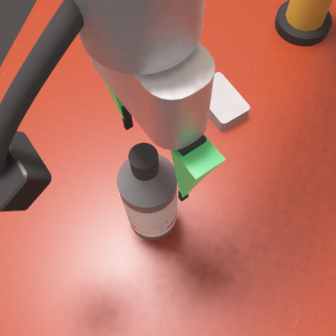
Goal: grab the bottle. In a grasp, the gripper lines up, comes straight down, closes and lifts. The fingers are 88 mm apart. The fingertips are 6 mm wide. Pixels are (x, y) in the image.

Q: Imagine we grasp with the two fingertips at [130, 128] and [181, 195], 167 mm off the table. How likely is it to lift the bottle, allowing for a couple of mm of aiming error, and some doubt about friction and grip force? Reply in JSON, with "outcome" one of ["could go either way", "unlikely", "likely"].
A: {"outcome": "could go either way"}
